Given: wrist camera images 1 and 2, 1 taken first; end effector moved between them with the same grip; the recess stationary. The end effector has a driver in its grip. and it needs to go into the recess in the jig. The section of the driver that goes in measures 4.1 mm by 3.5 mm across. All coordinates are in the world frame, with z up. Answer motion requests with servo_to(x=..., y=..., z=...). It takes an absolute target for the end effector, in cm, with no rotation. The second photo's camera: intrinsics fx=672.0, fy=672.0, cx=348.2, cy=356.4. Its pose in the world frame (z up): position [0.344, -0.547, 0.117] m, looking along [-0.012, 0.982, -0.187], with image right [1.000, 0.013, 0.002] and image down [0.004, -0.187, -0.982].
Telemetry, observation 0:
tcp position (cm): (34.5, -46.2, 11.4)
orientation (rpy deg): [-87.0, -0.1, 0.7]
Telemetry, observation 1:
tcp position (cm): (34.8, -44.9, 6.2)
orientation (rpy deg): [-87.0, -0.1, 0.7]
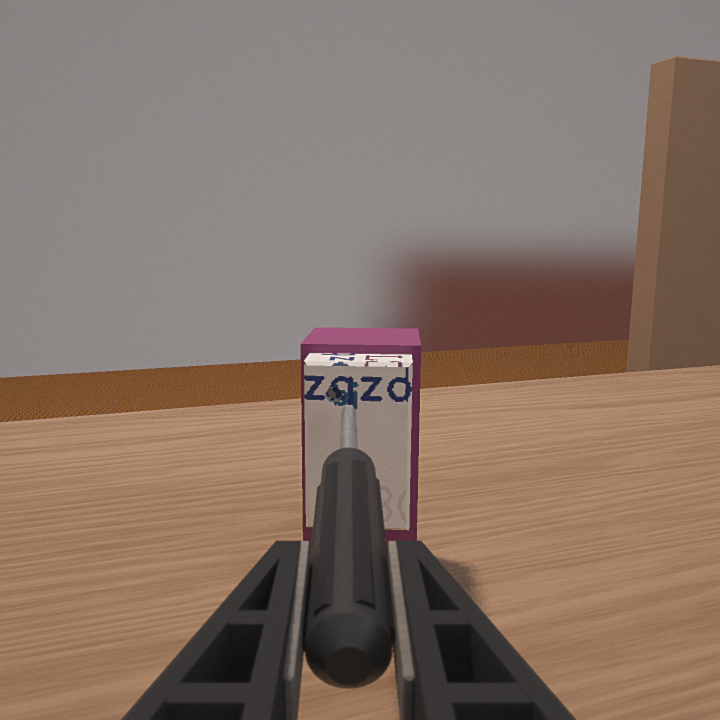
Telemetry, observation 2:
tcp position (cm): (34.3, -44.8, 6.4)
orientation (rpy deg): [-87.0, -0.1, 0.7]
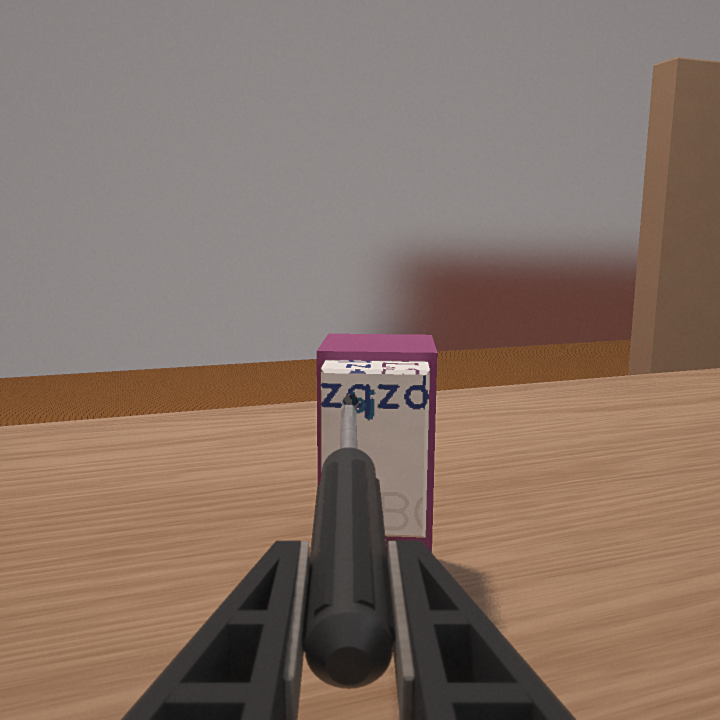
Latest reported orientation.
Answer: [-87.0, -0.1, 0.7]
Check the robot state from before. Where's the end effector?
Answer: (34.3, -44.8, 6.4)
